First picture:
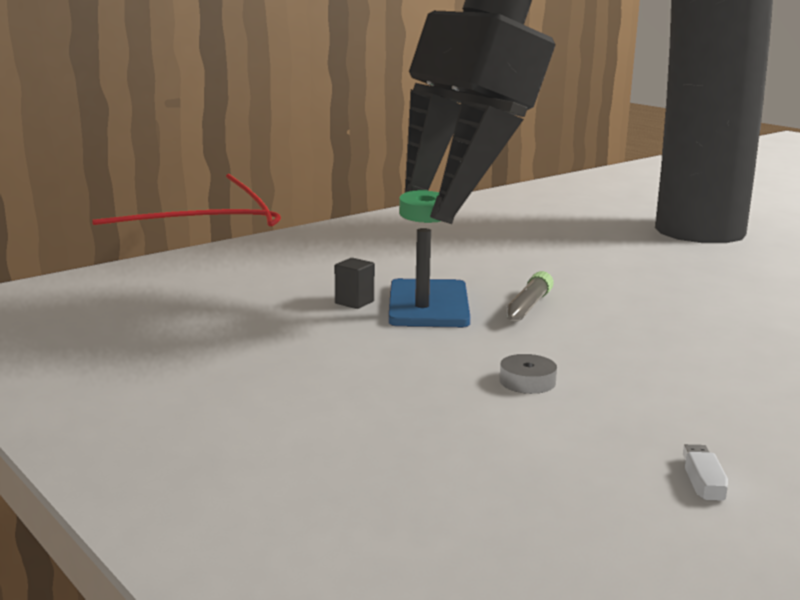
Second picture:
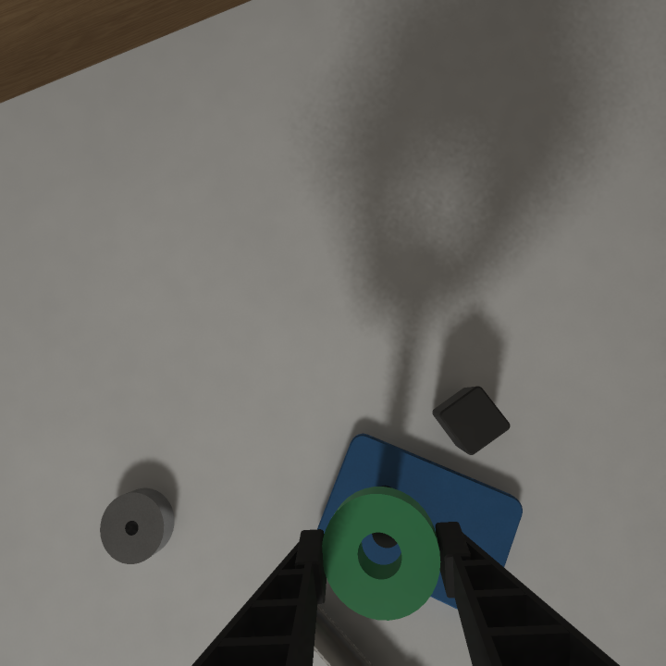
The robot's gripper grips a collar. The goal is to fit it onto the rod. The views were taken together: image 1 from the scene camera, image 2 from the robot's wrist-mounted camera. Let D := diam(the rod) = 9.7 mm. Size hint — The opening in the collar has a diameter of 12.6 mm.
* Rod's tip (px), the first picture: [423, 230]
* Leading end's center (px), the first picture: [425, 214]
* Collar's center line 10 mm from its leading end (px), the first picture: [425, 199]
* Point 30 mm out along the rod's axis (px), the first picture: [425, 184]
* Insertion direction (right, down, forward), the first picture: [-0.01, 0.94, 0.34]
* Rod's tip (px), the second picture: [386, 532]
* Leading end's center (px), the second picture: [382, 543]
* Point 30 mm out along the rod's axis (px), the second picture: [387, 568]
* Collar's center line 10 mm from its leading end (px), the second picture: [379, 554]
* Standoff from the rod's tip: 11 mm
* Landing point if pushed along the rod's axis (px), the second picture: [382, 532]
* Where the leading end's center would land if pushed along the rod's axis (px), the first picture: [424, 230]
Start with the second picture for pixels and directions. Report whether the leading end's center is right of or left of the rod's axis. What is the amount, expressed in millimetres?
Left, 1 mm
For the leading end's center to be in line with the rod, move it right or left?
Right
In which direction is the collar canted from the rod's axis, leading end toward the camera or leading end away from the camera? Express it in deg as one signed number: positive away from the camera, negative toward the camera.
0
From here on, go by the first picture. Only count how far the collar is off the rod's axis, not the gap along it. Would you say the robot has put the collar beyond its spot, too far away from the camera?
No
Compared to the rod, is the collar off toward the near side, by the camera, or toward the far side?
Toward the near side, 1 mm.
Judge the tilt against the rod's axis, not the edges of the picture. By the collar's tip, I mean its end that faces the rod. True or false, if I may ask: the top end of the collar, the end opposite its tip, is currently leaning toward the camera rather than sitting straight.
True
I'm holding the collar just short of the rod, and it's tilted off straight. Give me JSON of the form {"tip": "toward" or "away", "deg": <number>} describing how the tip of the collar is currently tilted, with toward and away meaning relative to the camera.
{"tip": "away", "deg": 3}
